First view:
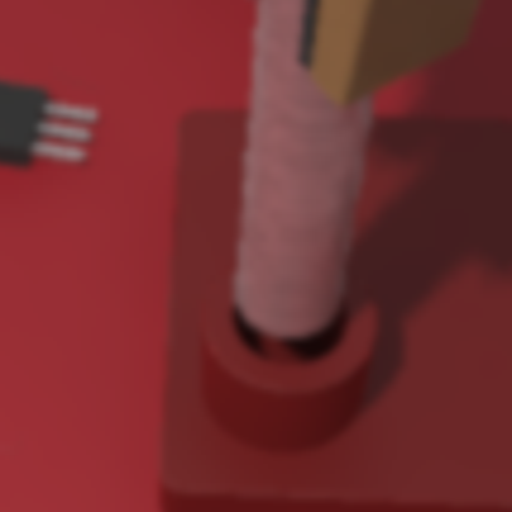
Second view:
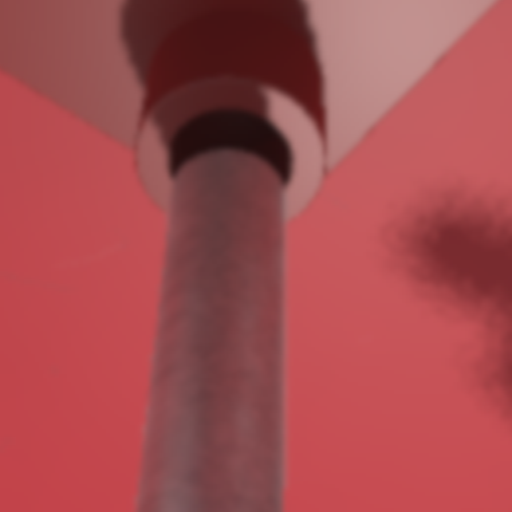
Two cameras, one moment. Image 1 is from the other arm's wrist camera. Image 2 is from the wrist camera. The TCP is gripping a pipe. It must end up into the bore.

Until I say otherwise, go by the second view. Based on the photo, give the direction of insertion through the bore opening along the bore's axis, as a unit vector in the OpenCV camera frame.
[0.02, -0.64, 0.77]

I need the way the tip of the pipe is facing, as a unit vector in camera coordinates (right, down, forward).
[0.01, -0.64, 0.77]

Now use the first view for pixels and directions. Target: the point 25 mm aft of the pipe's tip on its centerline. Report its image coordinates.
(300, 199)

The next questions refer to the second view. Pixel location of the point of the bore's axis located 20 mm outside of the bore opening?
(224, 246)

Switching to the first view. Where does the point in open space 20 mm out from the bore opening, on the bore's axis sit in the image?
(299, 244)

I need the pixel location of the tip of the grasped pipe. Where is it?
(288, 293)

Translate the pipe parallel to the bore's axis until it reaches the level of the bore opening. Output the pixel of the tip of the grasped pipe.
(285, 319)

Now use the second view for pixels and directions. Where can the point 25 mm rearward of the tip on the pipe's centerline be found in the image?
(221, 312)

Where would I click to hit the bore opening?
(230, 162)

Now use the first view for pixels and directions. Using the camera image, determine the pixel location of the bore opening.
(290, 316)

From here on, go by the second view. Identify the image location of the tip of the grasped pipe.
(228, 197)

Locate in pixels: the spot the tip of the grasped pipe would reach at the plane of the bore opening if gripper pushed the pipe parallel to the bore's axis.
(230, 167)

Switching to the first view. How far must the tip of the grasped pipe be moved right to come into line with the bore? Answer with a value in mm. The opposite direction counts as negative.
+0.8
